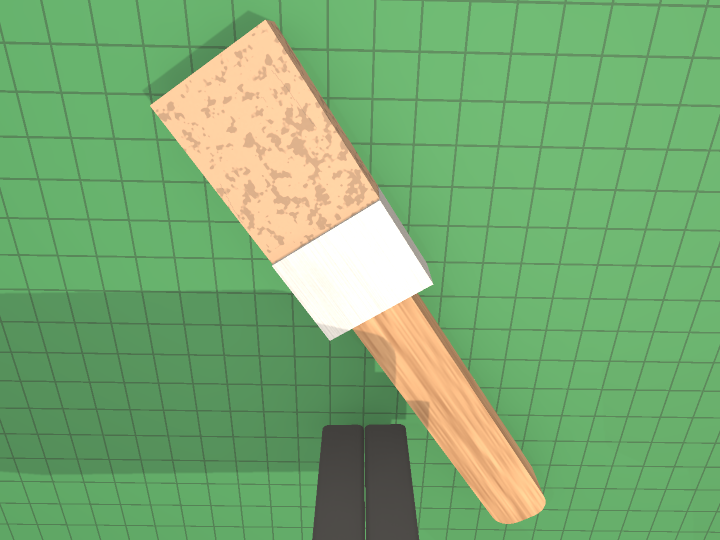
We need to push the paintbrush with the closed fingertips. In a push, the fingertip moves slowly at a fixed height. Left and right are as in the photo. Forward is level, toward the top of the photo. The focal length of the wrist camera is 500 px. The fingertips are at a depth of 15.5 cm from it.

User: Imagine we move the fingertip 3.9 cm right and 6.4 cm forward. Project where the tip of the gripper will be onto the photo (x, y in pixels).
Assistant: (518, 249)

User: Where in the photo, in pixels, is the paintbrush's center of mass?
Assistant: (381, 304)

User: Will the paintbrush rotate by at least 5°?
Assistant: Yes
